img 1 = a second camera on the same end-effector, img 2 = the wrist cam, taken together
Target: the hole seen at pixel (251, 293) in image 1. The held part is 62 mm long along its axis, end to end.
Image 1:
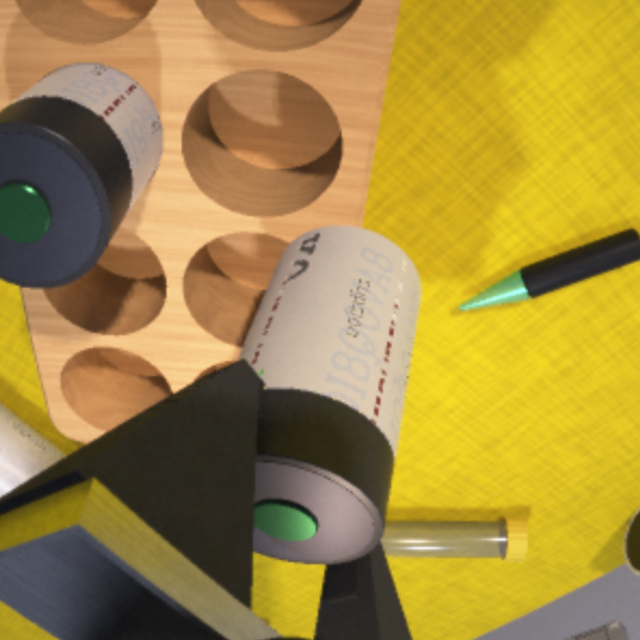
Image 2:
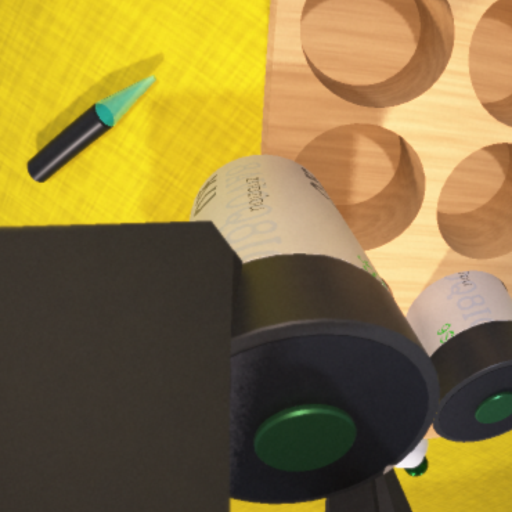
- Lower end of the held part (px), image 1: [347, 286]
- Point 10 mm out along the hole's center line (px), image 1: [245, 318]
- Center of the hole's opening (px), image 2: [357, 192]
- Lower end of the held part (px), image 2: [261, 223]
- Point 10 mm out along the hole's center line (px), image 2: [363, 211]
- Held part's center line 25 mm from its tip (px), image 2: [272, 277]
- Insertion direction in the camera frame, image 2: [0.00, -0.48, 0.88]
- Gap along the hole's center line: 4.1 mm
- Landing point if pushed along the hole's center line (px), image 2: [262, 214]
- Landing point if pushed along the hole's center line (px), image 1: [348, 276]
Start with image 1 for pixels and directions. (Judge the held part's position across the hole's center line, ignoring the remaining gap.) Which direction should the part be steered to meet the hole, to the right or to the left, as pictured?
It should be steered to the left.
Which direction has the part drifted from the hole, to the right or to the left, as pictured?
It has drifted to the right.
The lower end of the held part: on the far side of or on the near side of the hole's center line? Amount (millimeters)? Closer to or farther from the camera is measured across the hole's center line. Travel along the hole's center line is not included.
8.9 mm to the near side
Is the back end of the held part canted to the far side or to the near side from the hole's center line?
Far side
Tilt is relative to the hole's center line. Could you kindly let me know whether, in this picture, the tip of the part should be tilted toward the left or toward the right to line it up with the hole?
The tip should be tilted toward the left.
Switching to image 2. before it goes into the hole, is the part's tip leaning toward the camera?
no
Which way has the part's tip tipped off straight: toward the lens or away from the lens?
Away from the lens, by 5°.
